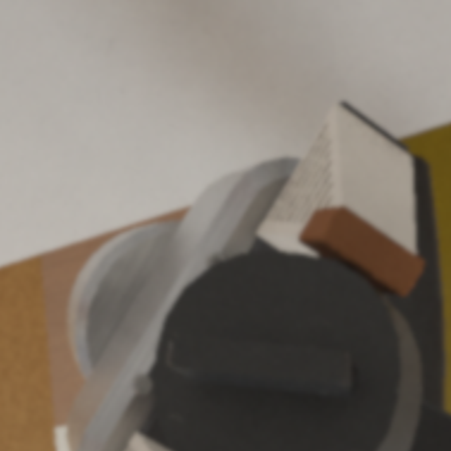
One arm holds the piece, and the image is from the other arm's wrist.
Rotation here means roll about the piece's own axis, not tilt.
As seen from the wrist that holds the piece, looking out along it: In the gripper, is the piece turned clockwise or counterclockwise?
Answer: clockwise
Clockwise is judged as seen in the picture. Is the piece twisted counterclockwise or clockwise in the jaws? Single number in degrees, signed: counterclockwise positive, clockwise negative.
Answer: +25
